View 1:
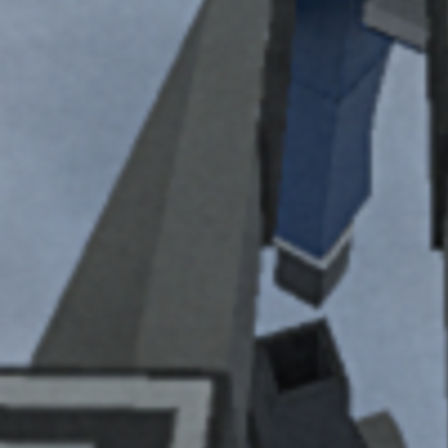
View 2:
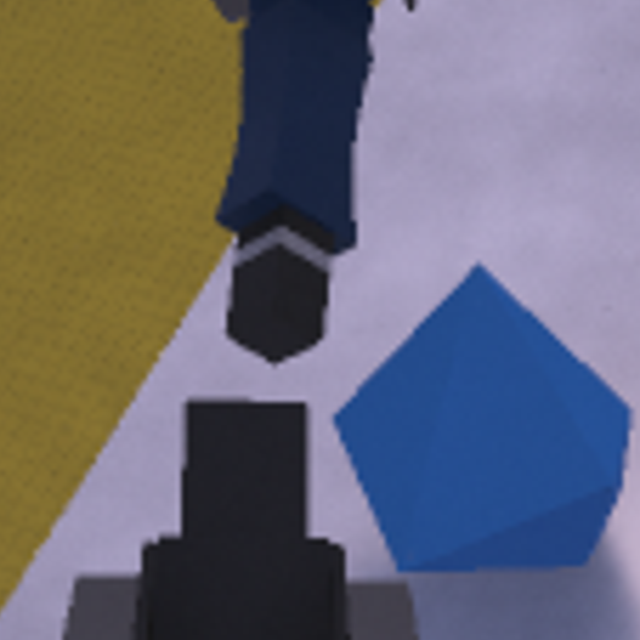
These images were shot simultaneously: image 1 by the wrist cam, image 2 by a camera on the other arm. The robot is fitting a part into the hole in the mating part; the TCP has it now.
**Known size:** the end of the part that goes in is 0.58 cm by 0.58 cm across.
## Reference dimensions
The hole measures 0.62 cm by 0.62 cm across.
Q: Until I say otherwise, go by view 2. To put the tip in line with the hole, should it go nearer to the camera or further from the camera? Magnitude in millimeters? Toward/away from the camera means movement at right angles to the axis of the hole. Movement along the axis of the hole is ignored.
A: nearer, 2.5 mm
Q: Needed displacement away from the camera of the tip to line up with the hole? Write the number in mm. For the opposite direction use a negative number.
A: -2.5
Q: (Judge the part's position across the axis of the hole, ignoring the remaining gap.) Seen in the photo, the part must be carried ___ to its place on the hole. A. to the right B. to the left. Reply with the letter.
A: B
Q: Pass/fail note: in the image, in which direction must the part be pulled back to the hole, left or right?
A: Left
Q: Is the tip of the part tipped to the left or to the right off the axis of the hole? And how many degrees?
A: left, 4.8°
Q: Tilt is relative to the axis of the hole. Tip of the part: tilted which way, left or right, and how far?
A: 4.8° to the left
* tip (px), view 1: [309, 283]
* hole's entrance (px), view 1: [298, 360]
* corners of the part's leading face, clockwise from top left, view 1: [302, 257], [340, 278], [317, 310], [278, 288]
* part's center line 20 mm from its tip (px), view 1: [325, 148]
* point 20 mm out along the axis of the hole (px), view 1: [297, 238]
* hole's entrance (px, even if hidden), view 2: [246, 426]
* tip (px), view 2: [273, 343]
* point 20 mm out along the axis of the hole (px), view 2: [251, 214]
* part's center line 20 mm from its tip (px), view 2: [295, 147]
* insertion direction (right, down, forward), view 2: [-0.01, 0.91, -0.41]
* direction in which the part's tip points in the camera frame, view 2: [-0.10, 0.91, -0.41]
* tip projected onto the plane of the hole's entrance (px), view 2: [271, 441]
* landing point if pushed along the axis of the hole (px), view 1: [310, 336]
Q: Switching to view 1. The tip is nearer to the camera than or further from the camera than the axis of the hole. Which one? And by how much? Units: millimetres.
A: further, 2.9 mm
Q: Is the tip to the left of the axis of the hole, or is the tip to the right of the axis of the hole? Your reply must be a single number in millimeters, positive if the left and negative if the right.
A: -1.3
